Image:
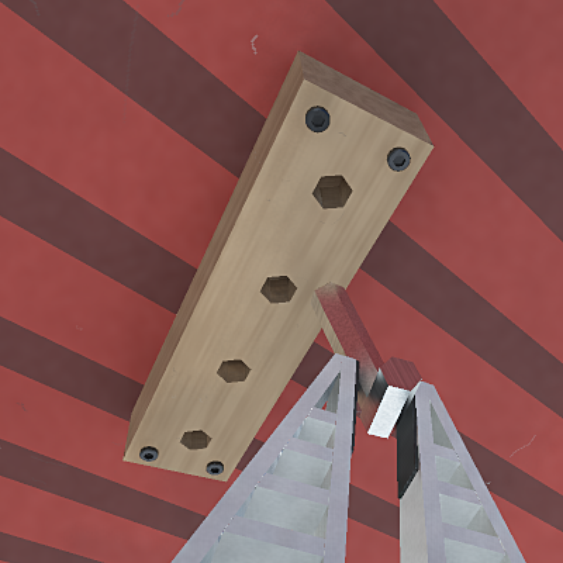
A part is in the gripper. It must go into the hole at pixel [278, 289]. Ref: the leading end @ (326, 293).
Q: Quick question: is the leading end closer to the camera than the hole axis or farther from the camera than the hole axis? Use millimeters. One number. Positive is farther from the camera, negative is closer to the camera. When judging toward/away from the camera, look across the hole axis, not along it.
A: -2.8
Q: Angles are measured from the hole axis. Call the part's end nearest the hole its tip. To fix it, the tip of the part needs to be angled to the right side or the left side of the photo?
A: It needs to be angled to the right side.
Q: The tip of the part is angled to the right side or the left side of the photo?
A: It is angled to the left side.
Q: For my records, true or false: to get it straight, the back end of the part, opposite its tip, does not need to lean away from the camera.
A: True
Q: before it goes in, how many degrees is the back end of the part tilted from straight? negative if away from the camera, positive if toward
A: -13°
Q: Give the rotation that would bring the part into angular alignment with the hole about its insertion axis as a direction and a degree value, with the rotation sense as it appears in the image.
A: clockwise 17 deg
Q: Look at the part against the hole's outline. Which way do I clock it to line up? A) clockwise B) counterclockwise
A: A
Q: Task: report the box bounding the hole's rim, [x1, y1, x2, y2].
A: [260, 275, 296, 303]
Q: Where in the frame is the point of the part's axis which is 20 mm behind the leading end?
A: (360, 362)
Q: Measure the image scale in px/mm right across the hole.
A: 4.4
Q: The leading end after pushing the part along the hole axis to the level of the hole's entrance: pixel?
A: (323, 275)
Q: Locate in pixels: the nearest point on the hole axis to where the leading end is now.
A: (279, 308)
